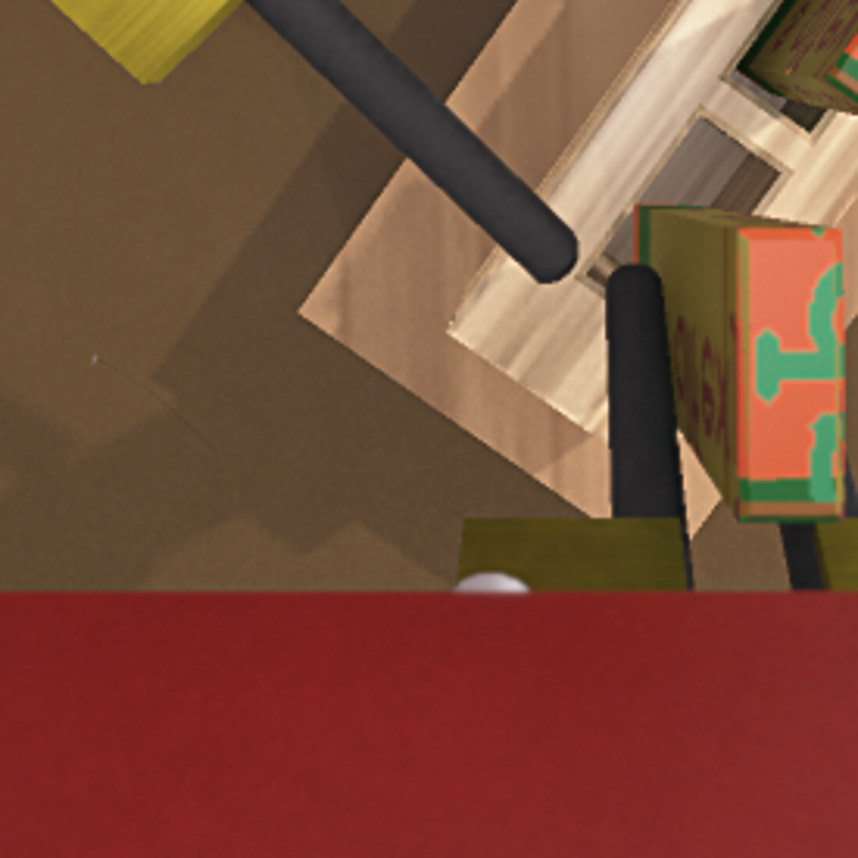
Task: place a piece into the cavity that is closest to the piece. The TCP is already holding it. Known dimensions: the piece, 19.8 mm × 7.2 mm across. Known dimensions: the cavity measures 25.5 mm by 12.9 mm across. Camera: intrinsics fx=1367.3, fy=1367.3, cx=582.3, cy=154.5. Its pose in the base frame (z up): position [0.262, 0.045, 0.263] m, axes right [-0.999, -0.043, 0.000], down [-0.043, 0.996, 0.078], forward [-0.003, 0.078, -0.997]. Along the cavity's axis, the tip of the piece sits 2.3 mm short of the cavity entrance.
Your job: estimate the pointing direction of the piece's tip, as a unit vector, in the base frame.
[0.05, 0.10, -0.99]

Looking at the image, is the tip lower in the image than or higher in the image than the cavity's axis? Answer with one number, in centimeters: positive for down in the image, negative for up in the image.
0.70

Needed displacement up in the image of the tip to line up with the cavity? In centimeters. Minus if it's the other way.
0.70

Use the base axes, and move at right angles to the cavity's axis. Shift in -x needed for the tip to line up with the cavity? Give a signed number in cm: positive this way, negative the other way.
0.27

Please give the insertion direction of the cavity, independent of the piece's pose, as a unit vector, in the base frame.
[0.00, 0.00, -1.00]

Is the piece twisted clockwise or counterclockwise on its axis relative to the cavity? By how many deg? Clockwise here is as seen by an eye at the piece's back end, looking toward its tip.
Counterclockwise, 36°

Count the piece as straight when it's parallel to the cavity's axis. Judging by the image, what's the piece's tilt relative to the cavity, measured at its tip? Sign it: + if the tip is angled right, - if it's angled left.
-3°

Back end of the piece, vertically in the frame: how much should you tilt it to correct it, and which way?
5°, down

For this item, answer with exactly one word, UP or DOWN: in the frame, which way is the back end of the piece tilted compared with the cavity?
UP
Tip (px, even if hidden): (661, 282)
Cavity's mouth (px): (684, 225)
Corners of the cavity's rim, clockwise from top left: (701, 115), (783, 173), (666, 333), (585, 276)
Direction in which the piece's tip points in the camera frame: [-0.05, 0.02, 1.00]
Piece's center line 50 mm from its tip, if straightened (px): (693, 376)
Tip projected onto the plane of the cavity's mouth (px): (660, 279)
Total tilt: 6°
